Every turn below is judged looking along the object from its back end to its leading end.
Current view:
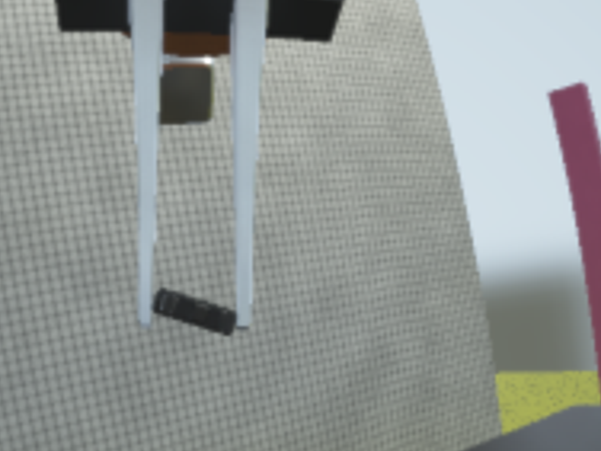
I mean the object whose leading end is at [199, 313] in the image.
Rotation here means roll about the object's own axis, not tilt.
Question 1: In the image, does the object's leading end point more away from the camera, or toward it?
Toward
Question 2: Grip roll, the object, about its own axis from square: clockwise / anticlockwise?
Anticlockwise
